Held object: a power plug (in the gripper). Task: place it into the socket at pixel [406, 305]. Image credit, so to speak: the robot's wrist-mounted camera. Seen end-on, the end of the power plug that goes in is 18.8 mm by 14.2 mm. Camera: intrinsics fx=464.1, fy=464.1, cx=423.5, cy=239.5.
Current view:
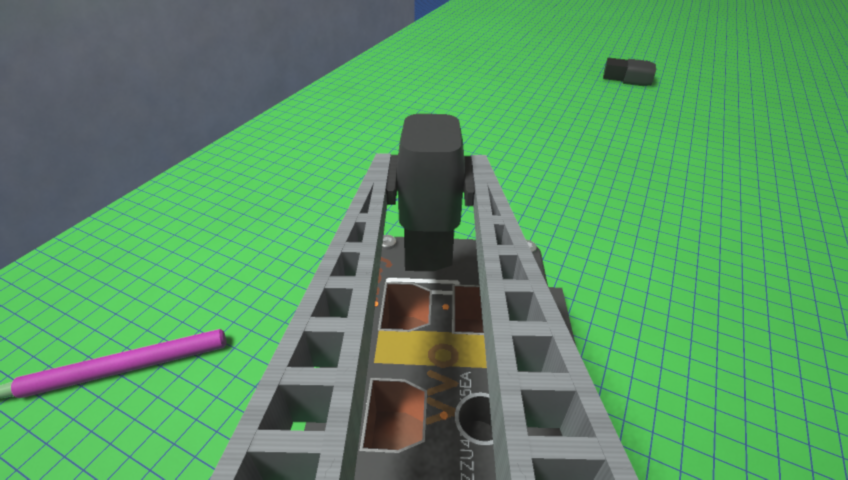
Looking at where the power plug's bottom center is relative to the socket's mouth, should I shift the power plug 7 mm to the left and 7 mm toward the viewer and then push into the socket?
Yes. It's already straight, so go ahead.
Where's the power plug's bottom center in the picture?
(429, 250)
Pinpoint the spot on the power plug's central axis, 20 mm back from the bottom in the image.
(430, 199)
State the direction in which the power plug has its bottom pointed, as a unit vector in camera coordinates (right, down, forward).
[-0.01, 0.75, 0.66]
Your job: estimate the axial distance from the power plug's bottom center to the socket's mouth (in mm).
18 mm
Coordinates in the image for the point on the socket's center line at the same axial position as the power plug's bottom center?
(405, 267)
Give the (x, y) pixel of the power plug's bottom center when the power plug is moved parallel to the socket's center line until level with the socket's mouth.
(428, 288)
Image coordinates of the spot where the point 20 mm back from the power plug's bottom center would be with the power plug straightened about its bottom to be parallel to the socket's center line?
(429, 199)
